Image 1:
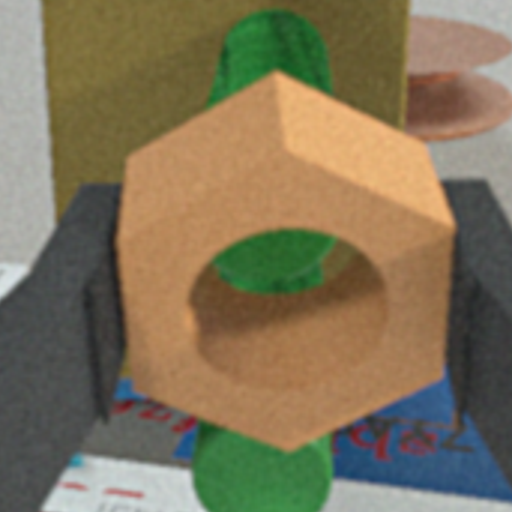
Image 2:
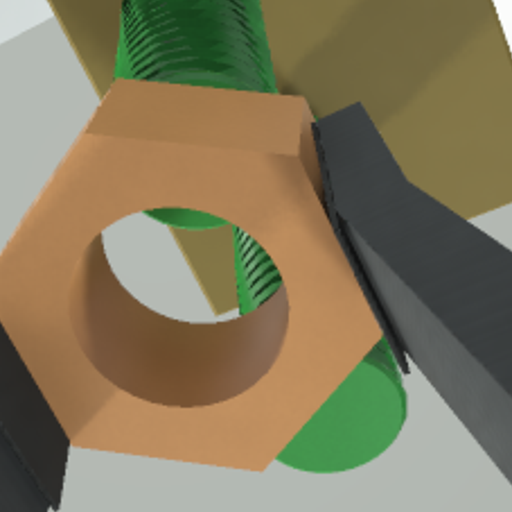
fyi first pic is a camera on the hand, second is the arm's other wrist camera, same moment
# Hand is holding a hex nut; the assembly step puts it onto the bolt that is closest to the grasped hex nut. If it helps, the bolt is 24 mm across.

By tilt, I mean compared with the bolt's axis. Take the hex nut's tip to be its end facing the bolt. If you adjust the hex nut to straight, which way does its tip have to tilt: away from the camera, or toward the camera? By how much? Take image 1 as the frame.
Away from the camera, 9 degrees
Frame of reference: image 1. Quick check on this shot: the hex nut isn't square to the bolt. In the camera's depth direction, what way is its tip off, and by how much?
Toward the camera, 9°
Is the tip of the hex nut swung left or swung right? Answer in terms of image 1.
It's swung left.
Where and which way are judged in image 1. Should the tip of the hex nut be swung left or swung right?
It should be swung right.
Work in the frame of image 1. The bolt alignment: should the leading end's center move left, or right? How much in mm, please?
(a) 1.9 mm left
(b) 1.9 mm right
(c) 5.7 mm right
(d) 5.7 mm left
a
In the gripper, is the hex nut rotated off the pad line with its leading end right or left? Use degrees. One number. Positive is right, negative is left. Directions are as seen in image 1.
-4
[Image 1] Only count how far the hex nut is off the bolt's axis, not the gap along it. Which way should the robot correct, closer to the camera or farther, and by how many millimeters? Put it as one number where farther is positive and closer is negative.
+4.2 mm
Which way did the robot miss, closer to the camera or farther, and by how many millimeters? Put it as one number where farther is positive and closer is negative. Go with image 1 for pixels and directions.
-4.2 mm
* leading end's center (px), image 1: (277, 222)
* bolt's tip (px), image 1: (264, 213)
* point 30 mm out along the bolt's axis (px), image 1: (259, 307)
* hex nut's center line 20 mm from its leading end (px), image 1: (287, 311)
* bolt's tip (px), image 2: (197, 155)
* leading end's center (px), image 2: (198, 235)
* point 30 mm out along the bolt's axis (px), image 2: (202, 278)
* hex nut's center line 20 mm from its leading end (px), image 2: (177, 309)
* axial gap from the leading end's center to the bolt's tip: 12.9 mm
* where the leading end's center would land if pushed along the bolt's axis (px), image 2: (195, 186)
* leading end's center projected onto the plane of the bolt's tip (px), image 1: (278, 187)
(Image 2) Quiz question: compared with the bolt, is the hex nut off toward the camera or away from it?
Away from it
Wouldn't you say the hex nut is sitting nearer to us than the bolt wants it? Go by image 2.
No
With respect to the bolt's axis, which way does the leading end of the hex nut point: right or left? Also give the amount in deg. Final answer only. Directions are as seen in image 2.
right, 7°
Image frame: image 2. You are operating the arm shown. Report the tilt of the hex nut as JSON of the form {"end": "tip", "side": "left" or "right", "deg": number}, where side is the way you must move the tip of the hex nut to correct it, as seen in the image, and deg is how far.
{"end": "tip", "side": "left", "deg": 7}
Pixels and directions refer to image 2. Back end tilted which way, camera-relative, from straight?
Toward the camera.
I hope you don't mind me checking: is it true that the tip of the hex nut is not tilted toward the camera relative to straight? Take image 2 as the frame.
Yes
